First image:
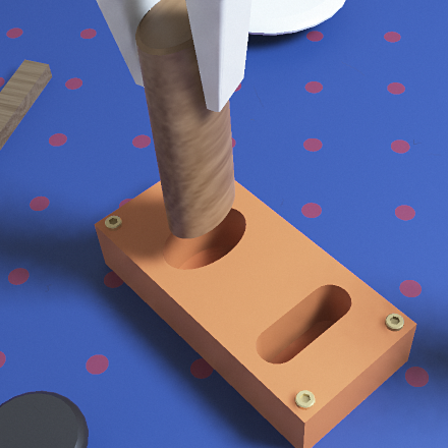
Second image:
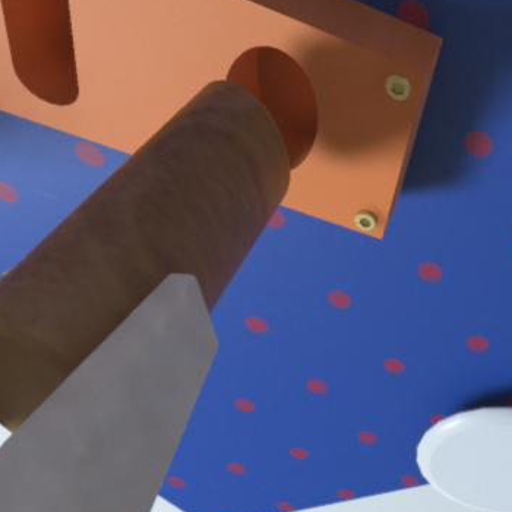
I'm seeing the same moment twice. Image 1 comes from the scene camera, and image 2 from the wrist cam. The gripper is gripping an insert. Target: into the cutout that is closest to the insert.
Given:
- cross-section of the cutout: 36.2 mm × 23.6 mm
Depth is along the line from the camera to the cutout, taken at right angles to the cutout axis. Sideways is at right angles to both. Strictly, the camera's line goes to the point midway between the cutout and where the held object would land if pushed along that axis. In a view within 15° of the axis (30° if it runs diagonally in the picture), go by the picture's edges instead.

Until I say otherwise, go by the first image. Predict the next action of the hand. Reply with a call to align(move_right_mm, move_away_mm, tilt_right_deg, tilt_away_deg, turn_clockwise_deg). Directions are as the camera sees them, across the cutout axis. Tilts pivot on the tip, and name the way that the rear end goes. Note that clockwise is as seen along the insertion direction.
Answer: align(-0.3, -0.3, 0, 0, 19)
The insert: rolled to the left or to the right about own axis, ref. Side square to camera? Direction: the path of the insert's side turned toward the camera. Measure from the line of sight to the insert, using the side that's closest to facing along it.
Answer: left
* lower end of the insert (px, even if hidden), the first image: x=202, y=207
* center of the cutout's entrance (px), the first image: x=205, y=237
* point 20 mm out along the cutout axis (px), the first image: x=200, y=202
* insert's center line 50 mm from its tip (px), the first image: x=189, y=101
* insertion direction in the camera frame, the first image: [0.04, 0.59, 0.80]
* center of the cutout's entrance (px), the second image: x=270, y=114
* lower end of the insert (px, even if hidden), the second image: x=246, y=146
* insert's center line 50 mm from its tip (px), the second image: x=141, y=275
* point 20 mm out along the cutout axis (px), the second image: x=240, y=151
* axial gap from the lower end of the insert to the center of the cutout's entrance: 16.6 mm
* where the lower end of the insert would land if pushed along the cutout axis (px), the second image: x=271, y=115
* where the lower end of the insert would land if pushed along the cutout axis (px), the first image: x=205, y=236
